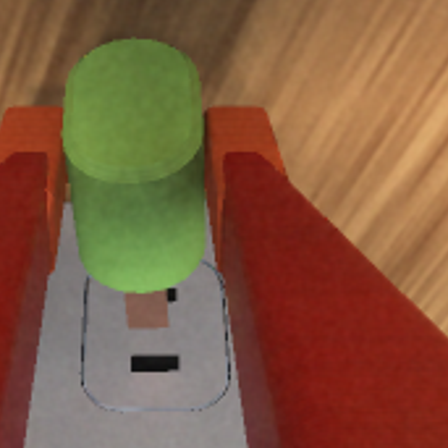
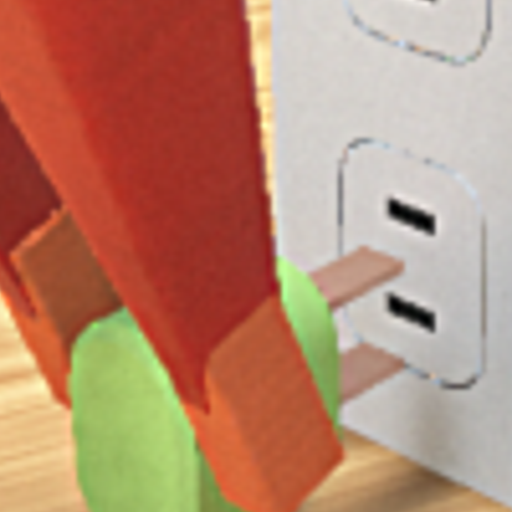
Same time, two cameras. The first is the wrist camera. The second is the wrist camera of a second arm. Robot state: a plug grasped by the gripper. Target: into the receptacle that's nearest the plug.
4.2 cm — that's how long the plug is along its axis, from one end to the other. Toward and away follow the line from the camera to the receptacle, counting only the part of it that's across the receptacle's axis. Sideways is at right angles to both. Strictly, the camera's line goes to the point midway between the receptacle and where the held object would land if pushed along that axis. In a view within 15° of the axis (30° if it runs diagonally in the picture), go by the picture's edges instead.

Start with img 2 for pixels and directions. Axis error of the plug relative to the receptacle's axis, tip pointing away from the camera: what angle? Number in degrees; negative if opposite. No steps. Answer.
+2
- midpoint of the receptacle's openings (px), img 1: (154, 328)
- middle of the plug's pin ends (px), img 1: (148, 291)
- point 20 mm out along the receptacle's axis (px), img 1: (153, 247)
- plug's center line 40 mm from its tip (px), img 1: (132, 110)
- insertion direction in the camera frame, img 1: [0.02, 0.80, 0.61]
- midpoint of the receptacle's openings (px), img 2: (410, 264)
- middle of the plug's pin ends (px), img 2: (386, 306)
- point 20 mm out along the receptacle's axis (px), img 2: (291, 324)
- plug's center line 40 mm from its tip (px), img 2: (138, 442)
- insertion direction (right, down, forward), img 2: [0.71, -0.30, 0.64]
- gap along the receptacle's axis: 5 mm
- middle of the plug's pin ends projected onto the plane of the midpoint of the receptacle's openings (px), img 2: (416, 290)
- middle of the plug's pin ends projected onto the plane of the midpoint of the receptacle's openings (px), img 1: (148, 311)
